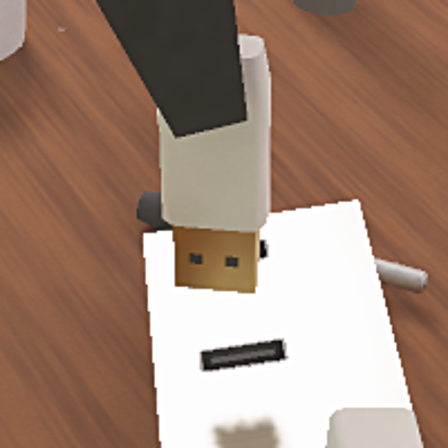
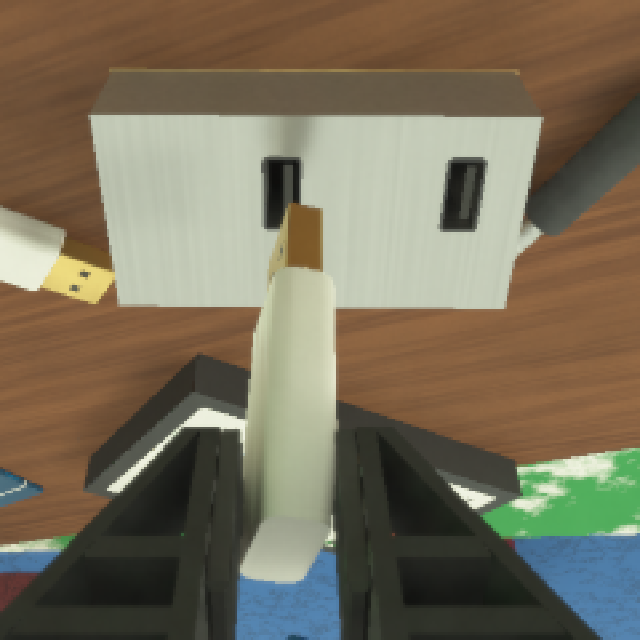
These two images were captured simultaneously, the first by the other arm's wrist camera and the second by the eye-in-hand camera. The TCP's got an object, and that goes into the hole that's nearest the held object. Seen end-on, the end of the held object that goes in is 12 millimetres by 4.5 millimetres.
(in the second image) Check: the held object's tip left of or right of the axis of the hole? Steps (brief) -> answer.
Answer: Tip at (294, 236), hole at (282, 194)
Gap along the axis ≈ 12.7 mm
Pushed straight in, it lands at (295, 183)
Its miss has a component of 13.1 px right
Scale that way ≈ 6.74 px/mm
Offset = 13.1 / 6.74 = 1.9 mm
Final answer: right
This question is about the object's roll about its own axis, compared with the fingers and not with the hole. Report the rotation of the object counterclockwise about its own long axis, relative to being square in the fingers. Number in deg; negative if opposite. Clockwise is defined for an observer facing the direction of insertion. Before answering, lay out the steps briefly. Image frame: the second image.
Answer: Across its tip, its midline runs from (278, 233) to (311, 239)
Square in the fingers, that would run from (278, 236) to (311, 236)
So it's rolled about 14° clockwise
Final answer: -14
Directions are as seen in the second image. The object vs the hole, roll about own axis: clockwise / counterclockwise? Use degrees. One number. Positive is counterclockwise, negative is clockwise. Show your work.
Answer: Across its tip, its midline runs from (278, 233) to (311, 239)
Matched to the hole, that would run from (278, 236) to (311, 236)
So it's rolled about 14° clockwise
Final answer: -14
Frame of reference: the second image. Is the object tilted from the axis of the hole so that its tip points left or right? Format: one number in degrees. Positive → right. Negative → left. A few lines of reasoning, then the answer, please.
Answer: Tip at (294, 236)
30 mm back along its center line: (287, 446)
If it were straight, that would be at (293, 423)
The difference has a component of 5.2 px left
At about 10.01 px/mm, that's 5.2 / 10.01 = 0.5 mm
Its back end leans asin(0.5 / 30) = 1° that way, so its tip points right
Final answer: +1
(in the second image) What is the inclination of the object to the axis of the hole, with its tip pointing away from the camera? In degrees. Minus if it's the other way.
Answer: -7
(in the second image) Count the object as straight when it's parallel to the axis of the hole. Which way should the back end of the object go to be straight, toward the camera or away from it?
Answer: Toward the camera, by 7°.
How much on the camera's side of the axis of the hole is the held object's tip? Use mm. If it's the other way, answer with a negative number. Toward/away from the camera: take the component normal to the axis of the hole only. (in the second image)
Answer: +2.0
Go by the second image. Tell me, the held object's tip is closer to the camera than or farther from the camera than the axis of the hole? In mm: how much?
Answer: 2.0 mm closer
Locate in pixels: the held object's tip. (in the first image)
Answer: (216, 282)
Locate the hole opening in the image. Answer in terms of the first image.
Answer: (242, 355)
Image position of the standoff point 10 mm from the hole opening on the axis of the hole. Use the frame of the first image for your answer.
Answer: (233, 302)
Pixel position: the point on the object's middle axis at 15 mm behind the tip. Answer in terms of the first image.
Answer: (215, 198)
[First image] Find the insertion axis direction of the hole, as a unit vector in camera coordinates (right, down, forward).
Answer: [0.21, 0.81, 0.55]
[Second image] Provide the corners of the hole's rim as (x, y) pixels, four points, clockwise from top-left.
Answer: (265, 159), (298, 159), (298, 228), (266, 228)
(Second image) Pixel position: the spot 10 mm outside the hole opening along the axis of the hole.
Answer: (280, 235)
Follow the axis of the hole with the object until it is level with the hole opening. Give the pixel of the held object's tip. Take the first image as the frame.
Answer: (228, 349)
